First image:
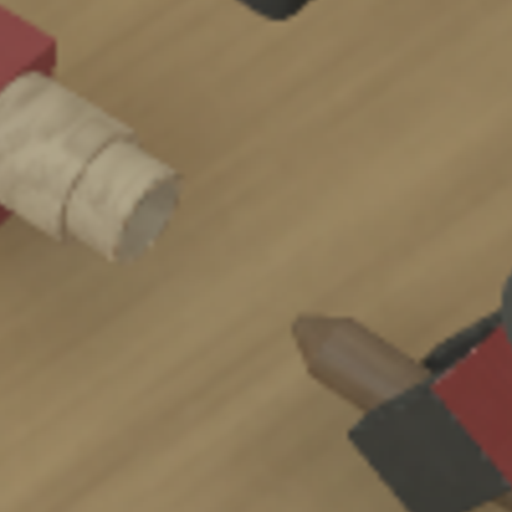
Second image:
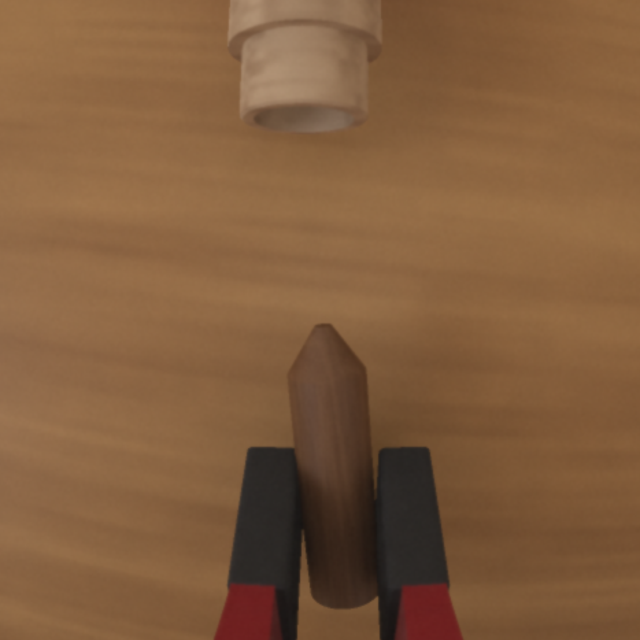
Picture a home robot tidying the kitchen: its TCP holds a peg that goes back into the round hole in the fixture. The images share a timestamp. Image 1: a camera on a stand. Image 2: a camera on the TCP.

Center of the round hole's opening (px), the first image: (149, 218)
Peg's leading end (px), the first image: (294, 322)
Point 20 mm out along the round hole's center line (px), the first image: (250, 282)
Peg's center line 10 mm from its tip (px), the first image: (347, 357)
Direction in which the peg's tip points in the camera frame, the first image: [-0.78, -0.55, 0.30]
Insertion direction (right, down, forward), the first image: [-0.74, -0.49, 0.46]
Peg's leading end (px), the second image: (323, 325)
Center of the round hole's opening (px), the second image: (303, 120)
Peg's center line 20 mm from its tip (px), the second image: (333, 456)
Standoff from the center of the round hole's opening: 2.75 cm
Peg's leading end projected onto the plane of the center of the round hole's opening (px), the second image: (323, 130)
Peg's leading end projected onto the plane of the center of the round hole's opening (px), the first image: (155, 234)
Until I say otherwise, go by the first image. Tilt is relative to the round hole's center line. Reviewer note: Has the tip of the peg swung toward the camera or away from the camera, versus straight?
The tip has swung 10° toward the camera.
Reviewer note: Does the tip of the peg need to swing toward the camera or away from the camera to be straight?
The tip needs to swing 10° away from the camera.
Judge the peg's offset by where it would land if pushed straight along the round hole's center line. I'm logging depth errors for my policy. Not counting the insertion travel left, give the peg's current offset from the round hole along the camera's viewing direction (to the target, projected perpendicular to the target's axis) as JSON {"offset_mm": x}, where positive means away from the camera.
{"offset_mm": 6.0}
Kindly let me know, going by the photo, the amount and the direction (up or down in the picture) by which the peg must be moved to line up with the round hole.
Up, 1.6 mm
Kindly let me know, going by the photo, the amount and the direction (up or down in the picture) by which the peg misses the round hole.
Down, 1.6 mm
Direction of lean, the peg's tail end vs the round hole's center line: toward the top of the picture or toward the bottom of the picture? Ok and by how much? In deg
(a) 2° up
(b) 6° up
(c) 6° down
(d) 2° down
d
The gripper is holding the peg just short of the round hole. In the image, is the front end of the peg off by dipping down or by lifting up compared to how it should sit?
up
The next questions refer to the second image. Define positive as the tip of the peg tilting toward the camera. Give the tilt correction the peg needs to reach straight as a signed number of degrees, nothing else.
-9
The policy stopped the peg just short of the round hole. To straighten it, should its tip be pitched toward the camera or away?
Its tip should be pitched away from the camera.
